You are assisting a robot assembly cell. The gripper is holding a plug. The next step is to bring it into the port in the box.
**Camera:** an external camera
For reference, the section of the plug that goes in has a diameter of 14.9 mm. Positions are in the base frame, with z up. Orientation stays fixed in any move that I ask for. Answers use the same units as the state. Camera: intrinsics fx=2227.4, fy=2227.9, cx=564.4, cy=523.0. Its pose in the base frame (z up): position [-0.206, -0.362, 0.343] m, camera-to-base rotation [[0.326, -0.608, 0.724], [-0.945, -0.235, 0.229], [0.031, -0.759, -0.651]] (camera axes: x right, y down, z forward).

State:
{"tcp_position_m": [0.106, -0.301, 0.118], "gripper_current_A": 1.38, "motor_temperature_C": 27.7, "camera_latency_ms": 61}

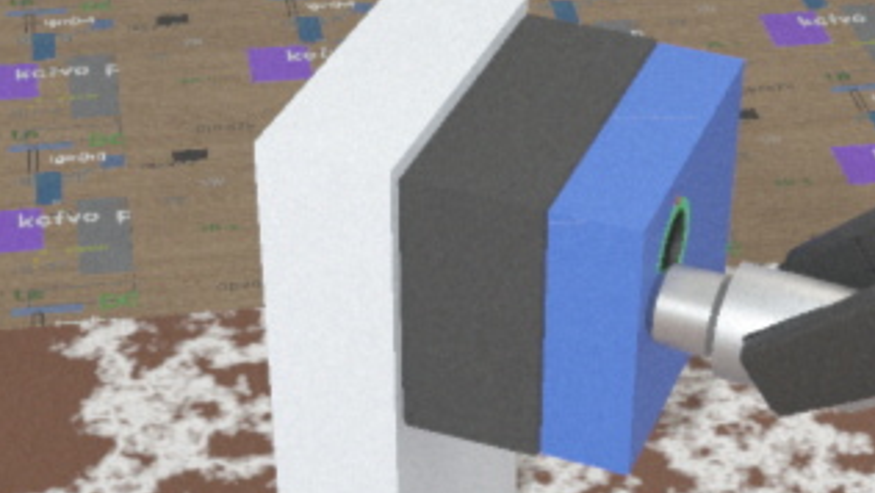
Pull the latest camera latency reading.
61 ms
